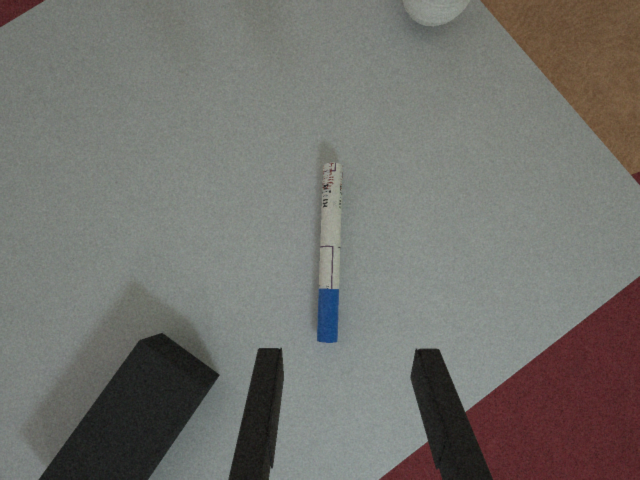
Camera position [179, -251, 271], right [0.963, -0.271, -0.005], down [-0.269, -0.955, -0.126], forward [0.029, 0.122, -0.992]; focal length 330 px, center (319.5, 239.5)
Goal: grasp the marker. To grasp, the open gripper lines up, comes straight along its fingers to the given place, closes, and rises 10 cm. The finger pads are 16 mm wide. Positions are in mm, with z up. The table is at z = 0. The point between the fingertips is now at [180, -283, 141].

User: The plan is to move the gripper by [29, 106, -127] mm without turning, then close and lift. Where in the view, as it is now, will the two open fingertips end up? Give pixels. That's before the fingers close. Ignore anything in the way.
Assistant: [302, 182] and [363, 182]

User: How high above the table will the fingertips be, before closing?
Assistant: 14 mm

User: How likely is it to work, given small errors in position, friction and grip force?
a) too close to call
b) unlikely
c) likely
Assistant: a

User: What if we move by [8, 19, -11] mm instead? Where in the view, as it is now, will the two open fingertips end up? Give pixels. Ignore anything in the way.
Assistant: [293, 306] and [409, 307]

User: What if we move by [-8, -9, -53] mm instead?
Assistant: [284, 360] and [376, 360]

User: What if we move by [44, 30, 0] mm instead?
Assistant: [372, 255] and [497, 256]

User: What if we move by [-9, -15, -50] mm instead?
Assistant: [284, 373] and [378, 374]
